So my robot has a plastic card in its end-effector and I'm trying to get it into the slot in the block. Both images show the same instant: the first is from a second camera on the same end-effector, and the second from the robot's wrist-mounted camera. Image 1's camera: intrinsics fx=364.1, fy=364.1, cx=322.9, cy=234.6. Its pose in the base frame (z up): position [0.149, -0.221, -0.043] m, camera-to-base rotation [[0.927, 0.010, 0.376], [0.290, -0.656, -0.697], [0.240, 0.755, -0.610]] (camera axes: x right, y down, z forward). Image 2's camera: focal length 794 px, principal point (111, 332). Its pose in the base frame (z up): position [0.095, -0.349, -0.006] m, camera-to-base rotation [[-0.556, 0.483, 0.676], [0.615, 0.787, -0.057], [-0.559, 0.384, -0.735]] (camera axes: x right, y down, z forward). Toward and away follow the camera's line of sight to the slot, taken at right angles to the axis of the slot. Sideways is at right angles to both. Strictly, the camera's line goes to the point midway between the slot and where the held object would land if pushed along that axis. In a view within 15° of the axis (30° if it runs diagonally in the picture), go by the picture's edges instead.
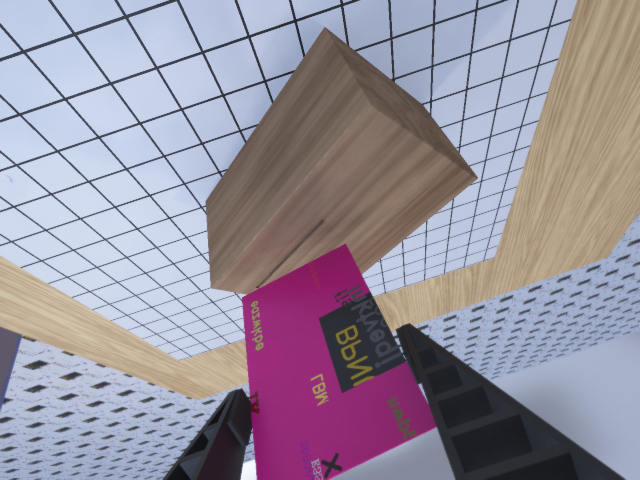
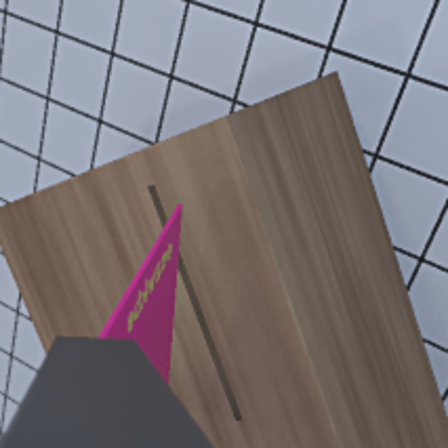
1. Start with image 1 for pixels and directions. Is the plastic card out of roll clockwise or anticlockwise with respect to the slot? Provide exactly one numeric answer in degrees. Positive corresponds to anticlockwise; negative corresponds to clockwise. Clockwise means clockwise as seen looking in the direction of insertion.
-30.8
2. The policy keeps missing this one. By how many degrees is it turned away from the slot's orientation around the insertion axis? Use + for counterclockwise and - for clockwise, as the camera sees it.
-30.8°
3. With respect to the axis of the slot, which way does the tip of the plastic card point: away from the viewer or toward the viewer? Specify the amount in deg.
away, 16.8 deg
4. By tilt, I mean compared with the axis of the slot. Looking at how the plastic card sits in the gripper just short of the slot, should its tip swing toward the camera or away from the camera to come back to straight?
Its tip should swing 16.8° toward the camera.
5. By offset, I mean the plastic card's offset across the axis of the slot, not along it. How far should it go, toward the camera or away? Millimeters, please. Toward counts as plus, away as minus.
+1.3 mm
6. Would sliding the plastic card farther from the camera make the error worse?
Yes
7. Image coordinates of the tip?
(293, 271)
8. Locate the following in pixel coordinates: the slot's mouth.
(287, 256)
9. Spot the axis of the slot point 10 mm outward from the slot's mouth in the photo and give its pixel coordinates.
(291, 274)
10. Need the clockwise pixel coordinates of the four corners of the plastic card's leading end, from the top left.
(244, 295), (342, 244), (343, 245), (245, 296)
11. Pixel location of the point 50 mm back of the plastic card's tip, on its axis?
(318, 359)
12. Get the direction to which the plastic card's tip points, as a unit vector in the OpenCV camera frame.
[-0.24, -0.54, 0.81]
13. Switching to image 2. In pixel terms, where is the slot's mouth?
(196, 306)
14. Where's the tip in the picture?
(171, 320)
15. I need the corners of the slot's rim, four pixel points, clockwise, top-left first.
(148, 188), (155, 186), (242, 417), (234, 418)
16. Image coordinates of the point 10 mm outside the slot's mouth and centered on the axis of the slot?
(173, 324)
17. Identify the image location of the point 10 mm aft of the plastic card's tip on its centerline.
(158, 347)
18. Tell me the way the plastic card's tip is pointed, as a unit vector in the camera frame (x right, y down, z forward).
[0.32, -0.55, 0.77]
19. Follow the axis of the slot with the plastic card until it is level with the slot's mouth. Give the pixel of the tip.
(189, 307)
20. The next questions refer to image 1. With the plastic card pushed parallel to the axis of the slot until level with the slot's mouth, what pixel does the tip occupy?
(290, 257)
